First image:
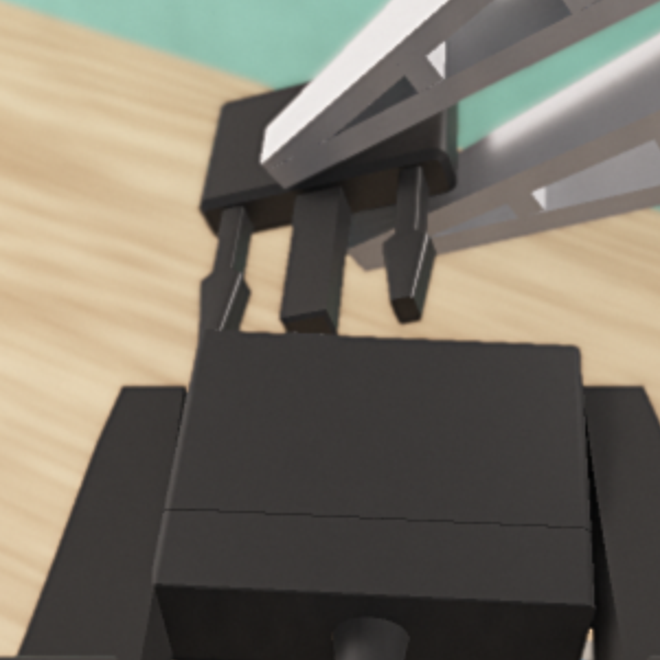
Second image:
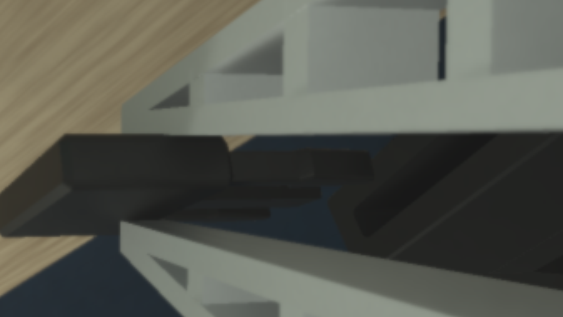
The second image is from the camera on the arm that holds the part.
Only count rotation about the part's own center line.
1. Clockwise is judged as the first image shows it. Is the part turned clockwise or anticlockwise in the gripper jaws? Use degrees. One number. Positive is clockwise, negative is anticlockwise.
18
